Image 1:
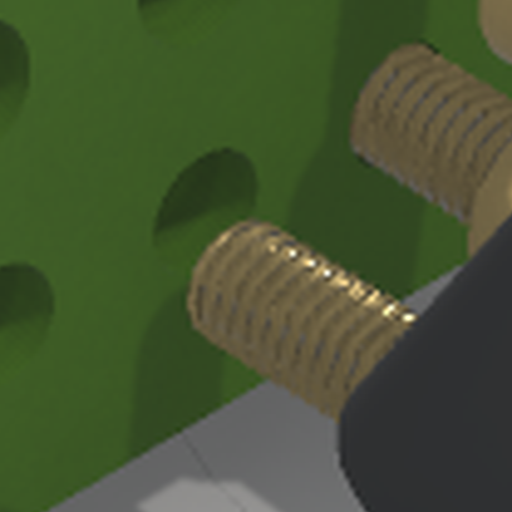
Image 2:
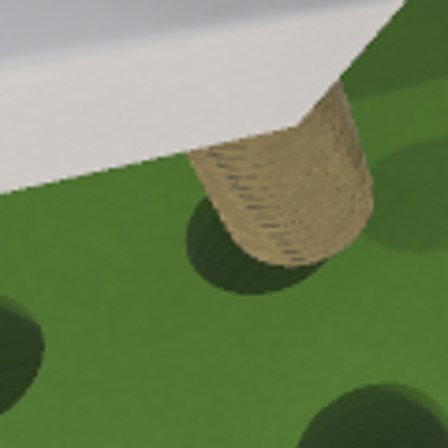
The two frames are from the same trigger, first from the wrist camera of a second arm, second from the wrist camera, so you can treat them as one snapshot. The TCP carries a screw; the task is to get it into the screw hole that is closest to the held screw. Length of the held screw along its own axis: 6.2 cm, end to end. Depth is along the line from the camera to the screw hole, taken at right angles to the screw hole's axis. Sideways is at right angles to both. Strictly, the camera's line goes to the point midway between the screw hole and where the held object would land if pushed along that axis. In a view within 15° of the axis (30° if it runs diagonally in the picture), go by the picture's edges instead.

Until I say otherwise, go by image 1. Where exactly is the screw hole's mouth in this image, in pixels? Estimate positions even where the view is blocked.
[205, 213]
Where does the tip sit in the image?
[232, 277]
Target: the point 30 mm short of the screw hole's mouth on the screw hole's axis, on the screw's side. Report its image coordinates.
[480, 402]
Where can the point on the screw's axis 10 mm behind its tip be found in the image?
[322, 333]
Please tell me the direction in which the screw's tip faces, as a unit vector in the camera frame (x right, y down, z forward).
[-0.66, -0.54, 0.52]
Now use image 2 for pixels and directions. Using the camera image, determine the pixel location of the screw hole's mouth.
[265, 229]
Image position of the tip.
[303, 206]
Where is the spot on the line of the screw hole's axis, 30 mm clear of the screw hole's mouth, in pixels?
[206, 57]
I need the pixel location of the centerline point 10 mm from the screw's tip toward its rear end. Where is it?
[280, 155]
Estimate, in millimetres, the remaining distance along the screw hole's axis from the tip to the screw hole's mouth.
4.7 mm
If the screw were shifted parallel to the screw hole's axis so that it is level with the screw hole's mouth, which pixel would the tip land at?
[309, 229]
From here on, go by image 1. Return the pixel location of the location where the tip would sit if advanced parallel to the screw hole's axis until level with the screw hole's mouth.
[192, 249]
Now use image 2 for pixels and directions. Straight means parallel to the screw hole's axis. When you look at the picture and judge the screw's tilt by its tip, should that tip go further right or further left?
The tip should go further left.
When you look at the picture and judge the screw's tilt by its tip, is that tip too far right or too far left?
The tip is too far right.
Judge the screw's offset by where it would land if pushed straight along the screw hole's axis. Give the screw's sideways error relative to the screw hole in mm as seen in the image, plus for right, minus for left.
+2.8 mm
